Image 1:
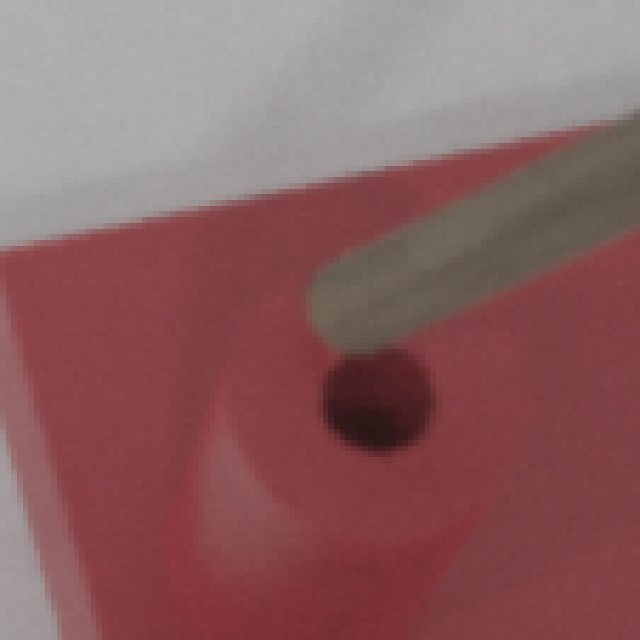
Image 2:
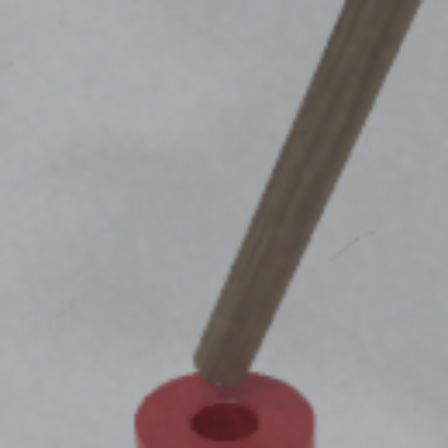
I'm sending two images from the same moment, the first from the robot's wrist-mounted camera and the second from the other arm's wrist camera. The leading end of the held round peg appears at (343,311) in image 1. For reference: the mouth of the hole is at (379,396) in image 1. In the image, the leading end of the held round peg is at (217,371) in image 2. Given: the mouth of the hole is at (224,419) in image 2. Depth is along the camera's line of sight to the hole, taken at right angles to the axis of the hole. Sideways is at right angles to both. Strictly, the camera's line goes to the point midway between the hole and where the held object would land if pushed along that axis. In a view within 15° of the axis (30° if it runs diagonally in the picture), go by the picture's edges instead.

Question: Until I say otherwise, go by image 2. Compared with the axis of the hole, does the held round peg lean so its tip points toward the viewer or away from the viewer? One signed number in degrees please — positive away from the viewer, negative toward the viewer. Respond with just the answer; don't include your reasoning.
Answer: +11
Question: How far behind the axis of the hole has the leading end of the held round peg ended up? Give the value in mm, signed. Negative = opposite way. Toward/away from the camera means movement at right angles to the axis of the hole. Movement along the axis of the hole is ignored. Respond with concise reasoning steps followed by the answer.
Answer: Image 2: tip at (217,371), hole at (224,419)
Image 1: tip at (343,311), hole at (379,396)
Let g be the gap along the axis, d the offset away from image 2's camera, and s the offset to the right in image 2
s ≈ -0.6 mm
In image 2 it looks 4.6 mm out along the axis: 0.82 g + 0.57 d = 4.6
In image 1 it looks -4.0 mm across the axis (right is positive): -0.75 d + 0.66 s = -4.0
Solving: g = 2.3 mm, d = 4.8 mm
So: +4.8
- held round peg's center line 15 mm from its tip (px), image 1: (485,243)
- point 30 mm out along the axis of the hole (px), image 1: (476,211)
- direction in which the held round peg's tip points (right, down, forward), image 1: [-0.67, 0.26, 0.70]
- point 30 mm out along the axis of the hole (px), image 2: (221,122)
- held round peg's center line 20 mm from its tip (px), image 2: (288,213)
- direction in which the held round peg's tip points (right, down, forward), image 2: [-0.32, 0.61, 0.73]
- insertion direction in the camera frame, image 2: [0.00, 0.77, 0.64]
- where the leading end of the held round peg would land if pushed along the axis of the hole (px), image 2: (218,390)
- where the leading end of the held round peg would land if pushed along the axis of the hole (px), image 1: (337,324)
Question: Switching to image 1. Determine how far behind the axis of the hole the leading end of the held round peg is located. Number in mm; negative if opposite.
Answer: +2.8
